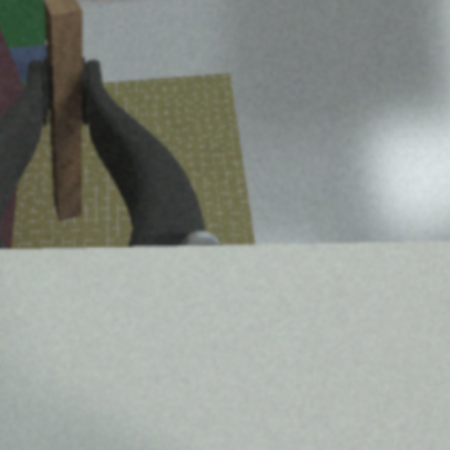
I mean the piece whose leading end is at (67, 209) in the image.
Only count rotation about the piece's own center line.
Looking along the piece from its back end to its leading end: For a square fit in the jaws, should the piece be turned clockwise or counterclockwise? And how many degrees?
Clockwise, 14.5 deg
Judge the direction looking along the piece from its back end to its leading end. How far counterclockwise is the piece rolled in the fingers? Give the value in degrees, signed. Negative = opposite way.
14.5
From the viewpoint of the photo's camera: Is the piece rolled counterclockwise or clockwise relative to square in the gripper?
Counterclockwise
